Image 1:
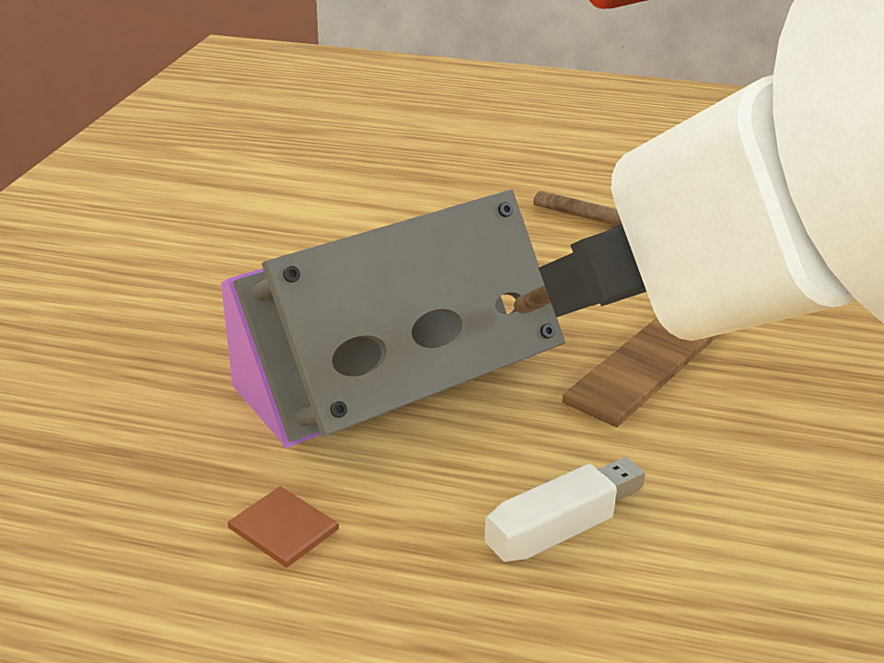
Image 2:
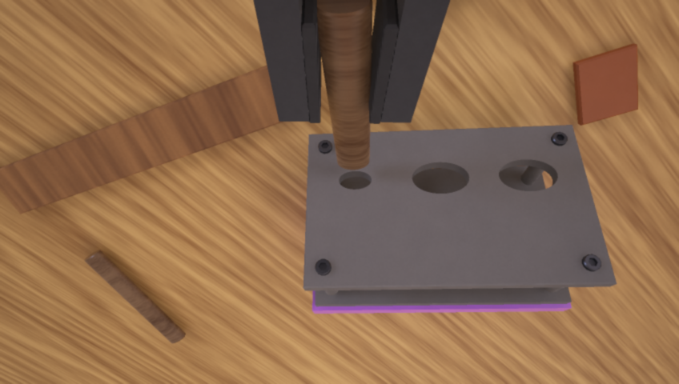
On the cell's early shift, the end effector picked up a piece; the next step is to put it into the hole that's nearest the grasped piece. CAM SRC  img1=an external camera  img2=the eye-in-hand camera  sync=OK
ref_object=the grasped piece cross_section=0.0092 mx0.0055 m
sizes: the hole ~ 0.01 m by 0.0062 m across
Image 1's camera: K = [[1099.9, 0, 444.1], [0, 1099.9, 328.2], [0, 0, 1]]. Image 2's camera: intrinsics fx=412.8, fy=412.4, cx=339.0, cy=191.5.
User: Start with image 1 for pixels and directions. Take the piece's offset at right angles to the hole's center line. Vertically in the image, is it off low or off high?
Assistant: Low
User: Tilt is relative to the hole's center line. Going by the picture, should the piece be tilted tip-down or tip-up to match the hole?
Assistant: tip-up
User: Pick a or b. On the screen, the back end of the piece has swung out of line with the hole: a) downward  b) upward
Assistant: b
